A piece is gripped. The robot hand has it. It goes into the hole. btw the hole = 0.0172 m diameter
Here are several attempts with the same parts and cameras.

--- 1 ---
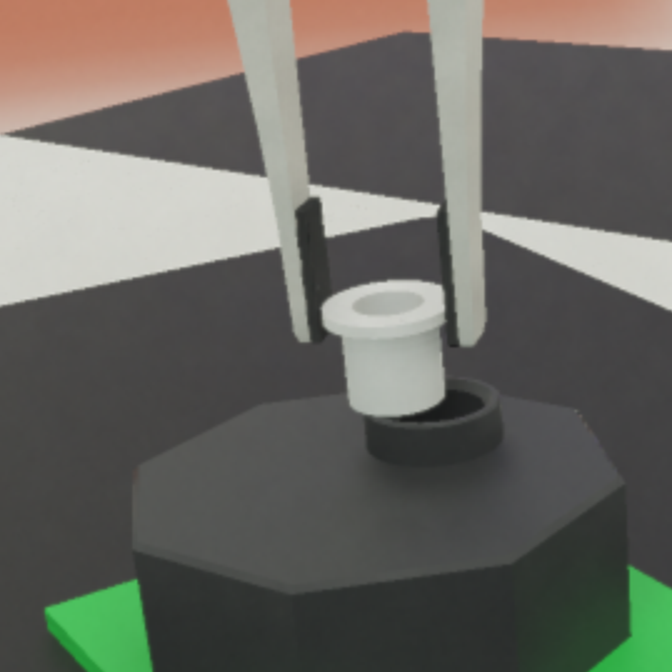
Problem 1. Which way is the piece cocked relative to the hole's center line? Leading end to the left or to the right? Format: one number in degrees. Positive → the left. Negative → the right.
0
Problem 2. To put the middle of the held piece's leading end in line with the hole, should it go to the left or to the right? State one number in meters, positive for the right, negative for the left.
0.006
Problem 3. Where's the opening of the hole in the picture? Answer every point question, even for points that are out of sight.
(431, 399)
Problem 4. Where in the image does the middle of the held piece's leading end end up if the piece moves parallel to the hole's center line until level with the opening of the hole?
(397, 399)
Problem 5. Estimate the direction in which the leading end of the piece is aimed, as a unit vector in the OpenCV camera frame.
[0.09, 0.90, 0.43]

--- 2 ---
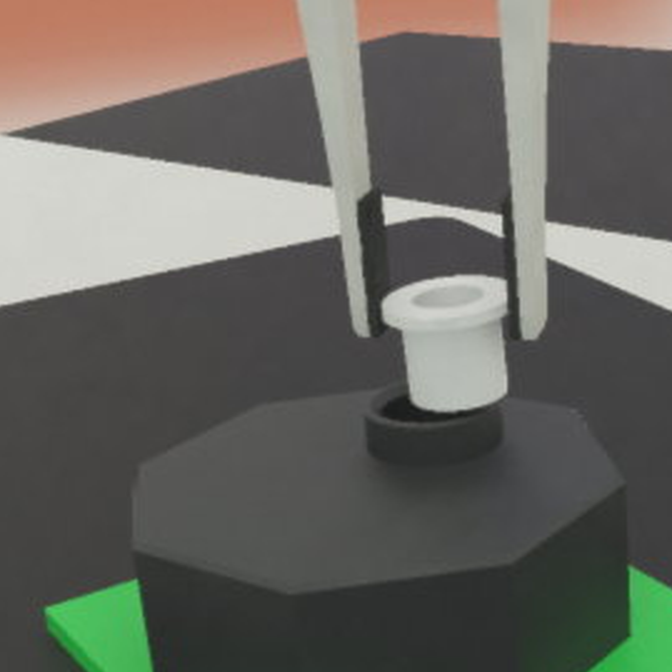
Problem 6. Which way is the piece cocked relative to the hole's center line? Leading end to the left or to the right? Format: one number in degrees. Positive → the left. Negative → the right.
-2
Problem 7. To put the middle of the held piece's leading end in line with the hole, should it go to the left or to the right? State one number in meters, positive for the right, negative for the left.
-0.005
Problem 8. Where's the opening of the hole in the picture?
(431, 399)
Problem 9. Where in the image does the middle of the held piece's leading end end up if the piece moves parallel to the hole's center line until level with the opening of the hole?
(459, 400)
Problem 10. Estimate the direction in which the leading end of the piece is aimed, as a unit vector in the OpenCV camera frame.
[0.12, 0.91, 0.40]

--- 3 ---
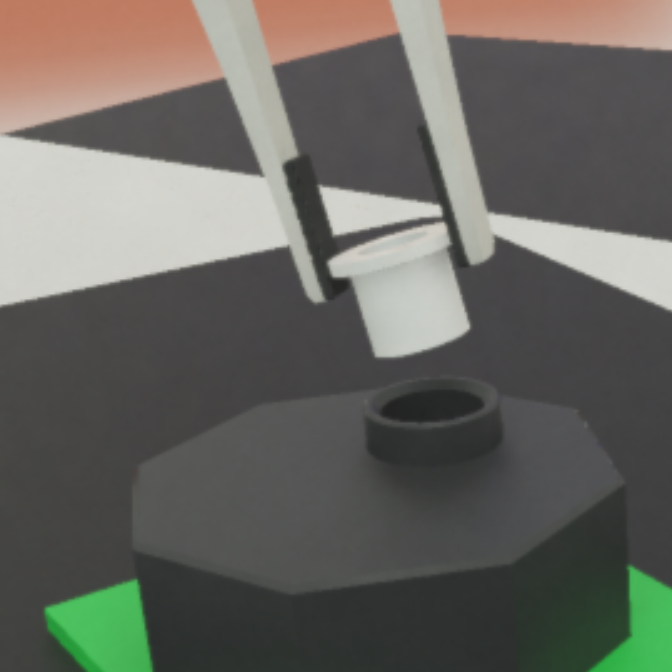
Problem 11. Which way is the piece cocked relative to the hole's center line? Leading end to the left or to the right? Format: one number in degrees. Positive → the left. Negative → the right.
-12
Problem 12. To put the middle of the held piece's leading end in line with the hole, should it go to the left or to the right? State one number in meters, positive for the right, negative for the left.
0.001
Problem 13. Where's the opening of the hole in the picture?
(431, 399)
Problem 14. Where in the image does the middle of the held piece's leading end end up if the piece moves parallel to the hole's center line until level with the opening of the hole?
(427, 404)
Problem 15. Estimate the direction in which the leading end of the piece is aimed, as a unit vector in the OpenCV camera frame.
[0.29, 0.92, 0.26]

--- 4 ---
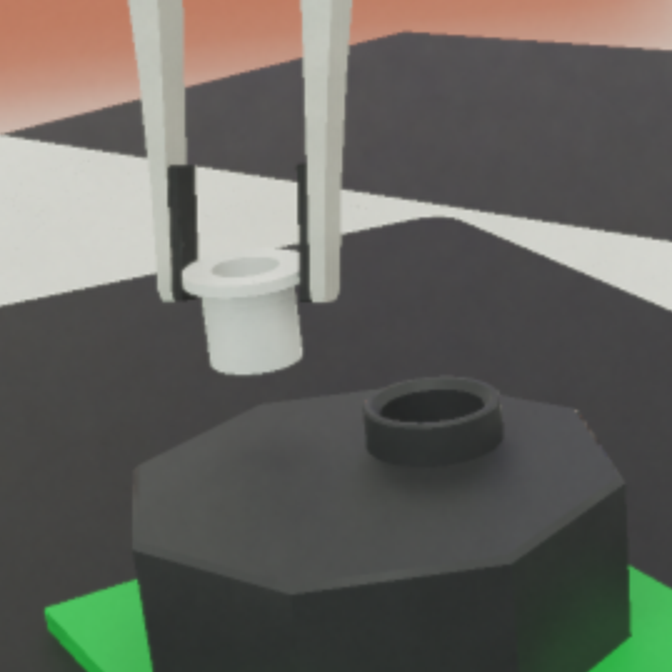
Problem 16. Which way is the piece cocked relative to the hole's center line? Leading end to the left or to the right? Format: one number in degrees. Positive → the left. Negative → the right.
0
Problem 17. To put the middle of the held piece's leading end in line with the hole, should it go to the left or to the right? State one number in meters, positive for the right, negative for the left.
0.028
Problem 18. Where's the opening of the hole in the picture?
(431, 399)
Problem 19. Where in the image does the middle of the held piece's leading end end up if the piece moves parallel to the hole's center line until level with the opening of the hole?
(259, 379)
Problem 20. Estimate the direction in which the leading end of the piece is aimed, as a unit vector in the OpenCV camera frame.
[0.09, 0.91, 0.40]

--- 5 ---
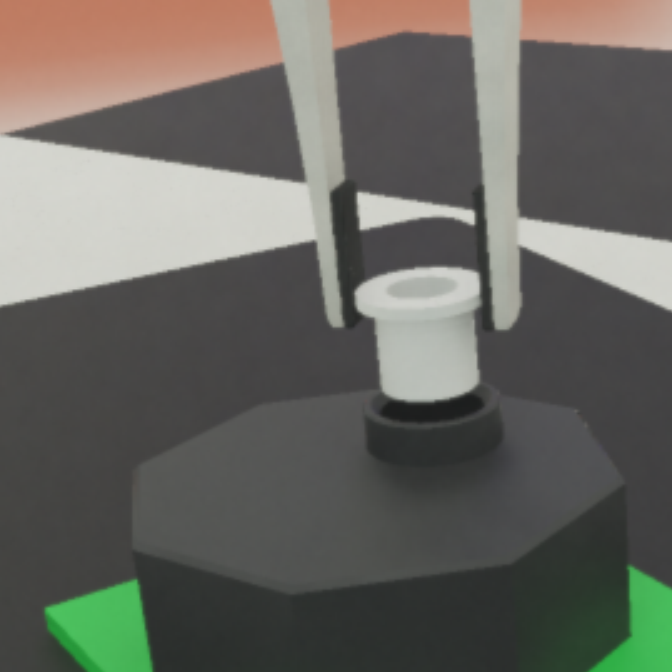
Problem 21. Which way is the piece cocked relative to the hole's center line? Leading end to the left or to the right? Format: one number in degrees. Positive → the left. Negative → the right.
0
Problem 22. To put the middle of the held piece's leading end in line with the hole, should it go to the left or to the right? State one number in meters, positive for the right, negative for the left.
0.000
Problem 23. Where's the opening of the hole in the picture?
(431, 399)
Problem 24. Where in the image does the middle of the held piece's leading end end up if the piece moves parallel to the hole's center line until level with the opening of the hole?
(431, 399)
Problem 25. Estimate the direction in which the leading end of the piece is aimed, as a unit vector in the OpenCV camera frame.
[0.09, 0.91, 0.40]

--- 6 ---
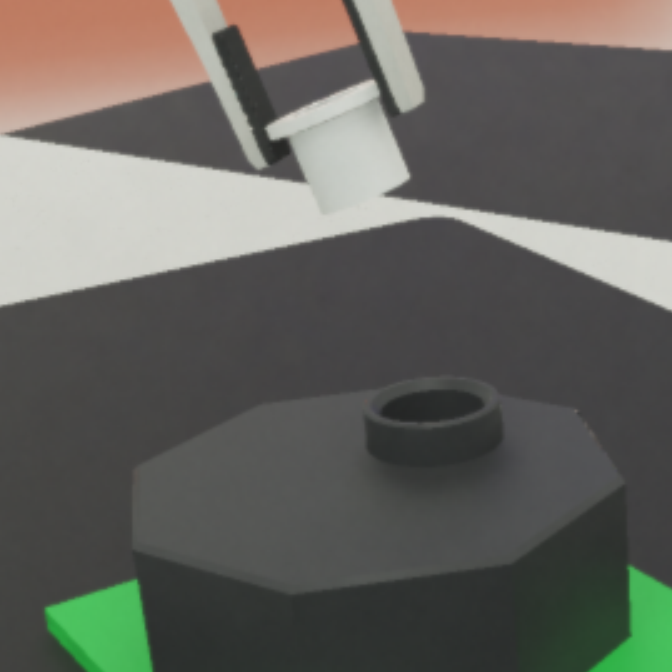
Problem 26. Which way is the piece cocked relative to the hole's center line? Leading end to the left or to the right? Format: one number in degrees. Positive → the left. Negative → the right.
-17
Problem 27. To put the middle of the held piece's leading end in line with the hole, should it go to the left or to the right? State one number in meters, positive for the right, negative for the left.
0.008
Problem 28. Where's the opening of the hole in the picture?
(431, 399)
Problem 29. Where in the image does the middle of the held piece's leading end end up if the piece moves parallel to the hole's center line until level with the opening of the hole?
(382, 372)
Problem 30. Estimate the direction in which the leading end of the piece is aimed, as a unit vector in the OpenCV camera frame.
[0.38, 0.88, 0.27]
